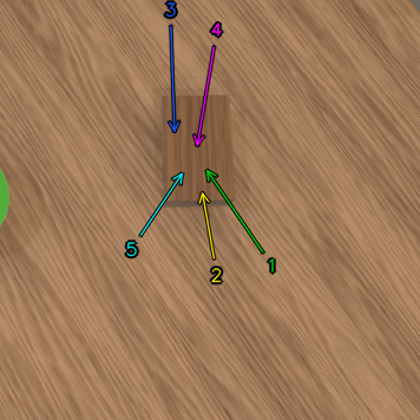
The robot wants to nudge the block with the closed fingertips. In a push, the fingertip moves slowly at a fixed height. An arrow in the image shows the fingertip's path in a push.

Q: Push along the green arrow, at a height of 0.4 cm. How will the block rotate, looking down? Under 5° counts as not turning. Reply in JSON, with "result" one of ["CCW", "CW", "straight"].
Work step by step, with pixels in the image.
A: The push goes from (262, 252) to (207, 170).
In the image, it goes mostly up.
The center of mass is at (196, 151).
The push's line passes through the center of mass.
Pushing up, through the center of mass, slides it with almost no turn.
Answer: {"result": "straight"}
